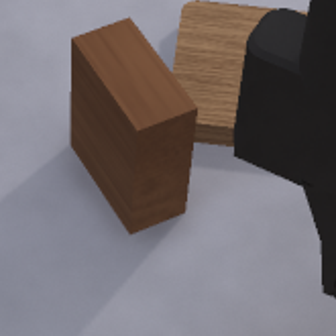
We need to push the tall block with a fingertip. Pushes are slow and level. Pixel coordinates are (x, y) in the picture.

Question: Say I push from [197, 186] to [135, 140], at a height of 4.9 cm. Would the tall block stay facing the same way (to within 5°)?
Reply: No
